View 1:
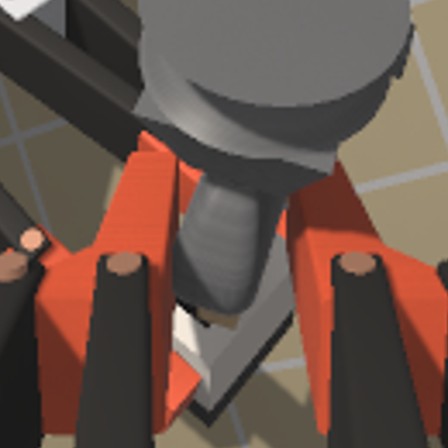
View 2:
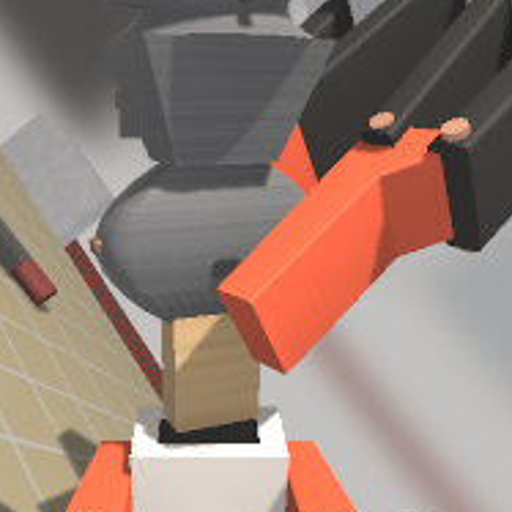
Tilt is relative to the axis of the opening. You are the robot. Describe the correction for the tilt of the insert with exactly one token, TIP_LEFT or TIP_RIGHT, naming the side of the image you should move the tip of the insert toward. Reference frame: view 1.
TIP_RIGHT

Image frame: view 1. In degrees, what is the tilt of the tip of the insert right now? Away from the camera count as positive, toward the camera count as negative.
+2°

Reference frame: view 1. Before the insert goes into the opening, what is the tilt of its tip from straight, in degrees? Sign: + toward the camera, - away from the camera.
-2°

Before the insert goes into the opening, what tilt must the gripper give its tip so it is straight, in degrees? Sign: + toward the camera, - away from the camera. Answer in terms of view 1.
+2°

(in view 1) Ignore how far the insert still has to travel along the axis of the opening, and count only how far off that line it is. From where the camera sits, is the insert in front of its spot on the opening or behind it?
in front

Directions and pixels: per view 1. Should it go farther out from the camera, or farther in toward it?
Farther out from the camera, 2.2 mm.

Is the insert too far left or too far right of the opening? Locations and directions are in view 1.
right

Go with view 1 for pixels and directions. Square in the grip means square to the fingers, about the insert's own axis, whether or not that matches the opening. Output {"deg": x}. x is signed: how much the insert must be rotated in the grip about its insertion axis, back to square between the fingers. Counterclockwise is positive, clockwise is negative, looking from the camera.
{"deg": 18}

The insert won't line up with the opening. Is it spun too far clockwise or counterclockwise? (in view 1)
It's spun 22° too far counterclockwise.
